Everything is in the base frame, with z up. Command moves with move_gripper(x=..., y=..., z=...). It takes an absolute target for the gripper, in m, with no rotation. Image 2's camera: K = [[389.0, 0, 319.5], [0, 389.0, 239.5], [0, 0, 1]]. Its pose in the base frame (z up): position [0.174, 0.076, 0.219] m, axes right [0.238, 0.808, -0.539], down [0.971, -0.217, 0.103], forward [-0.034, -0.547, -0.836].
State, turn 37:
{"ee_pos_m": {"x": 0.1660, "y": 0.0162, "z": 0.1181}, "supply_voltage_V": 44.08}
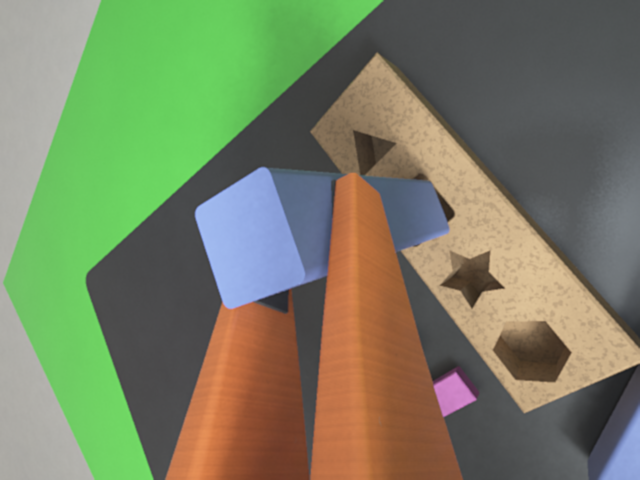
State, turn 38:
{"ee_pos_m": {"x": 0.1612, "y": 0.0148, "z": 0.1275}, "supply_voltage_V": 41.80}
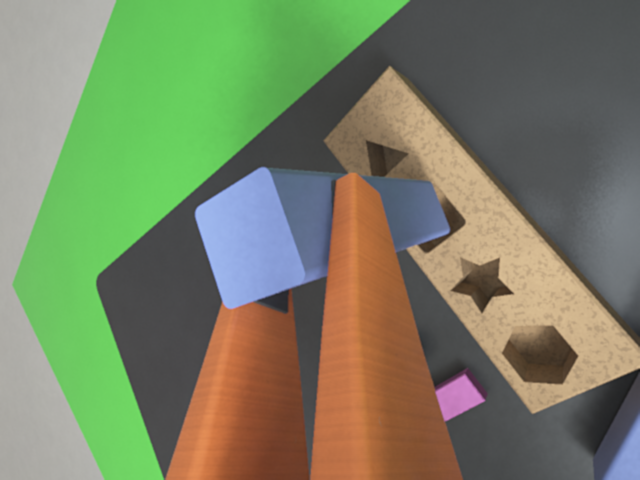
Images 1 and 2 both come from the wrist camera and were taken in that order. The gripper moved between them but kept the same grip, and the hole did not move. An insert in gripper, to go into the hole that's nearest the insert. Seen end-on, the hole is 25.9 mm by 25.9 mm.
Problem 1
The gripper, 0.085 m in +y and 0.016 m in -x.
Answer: move_gripper(x=0.1452, y=0.0998, z=0.1275)
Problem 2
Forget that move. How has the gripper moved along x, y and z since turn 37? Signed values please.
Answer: {"x": -0.0048, "y": -0.0014, "z": 0.0094}
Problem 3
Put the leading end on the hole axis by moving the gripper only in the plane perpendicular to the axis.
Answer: move_gripper(x=0.1635, y=0.0157, z=0.1275)
